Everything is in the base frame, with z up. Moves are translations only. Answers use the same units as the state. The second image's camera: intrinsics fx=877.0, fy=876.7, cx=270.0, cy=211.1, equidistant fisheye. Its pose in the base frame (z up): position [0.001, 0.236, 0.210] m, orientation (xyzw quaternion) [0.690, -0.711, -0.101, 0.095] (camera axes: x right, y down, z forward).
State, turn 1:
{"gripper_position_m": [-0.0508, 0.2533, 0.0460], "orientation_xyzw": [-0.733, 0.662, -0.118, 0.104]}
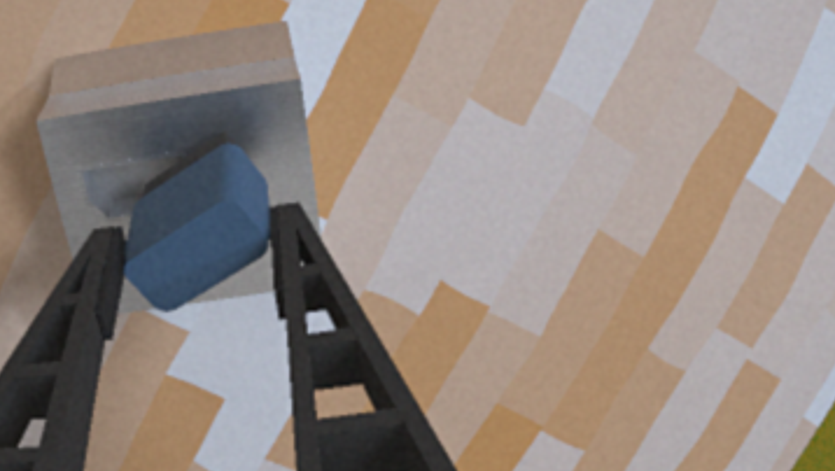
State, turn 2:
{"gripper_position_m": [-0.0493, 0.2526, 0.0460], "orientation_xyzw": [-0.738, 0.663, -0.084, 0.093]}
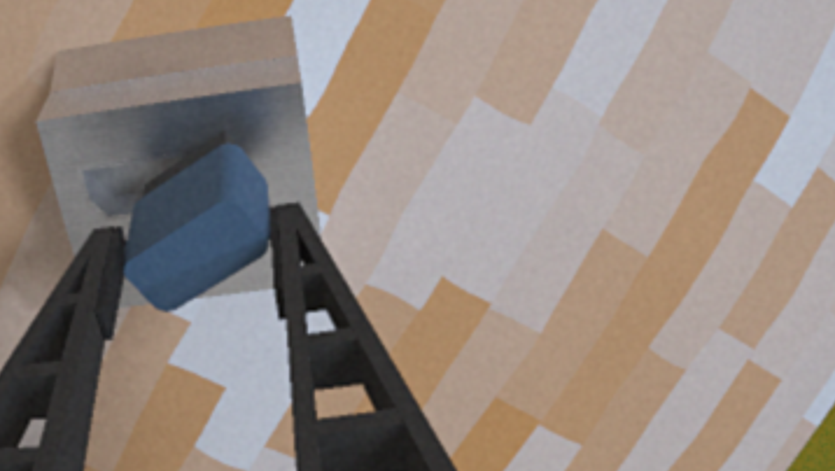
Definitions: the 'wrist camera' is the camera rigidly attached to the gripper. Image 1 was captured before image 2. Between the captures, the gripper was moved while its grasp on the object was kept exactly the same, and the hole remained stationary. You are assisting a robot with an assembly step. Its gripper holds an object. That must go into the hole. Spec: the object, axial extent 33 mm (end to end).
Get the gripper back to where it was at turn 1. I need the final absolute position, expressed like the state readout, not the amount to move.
[-0.0508, 0.2533, 0.0460]
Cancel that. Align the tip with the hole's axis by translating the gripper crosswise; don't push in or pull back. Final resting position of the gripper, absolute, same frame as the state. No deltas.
[-0.0516, 0.2670, 0.0458]
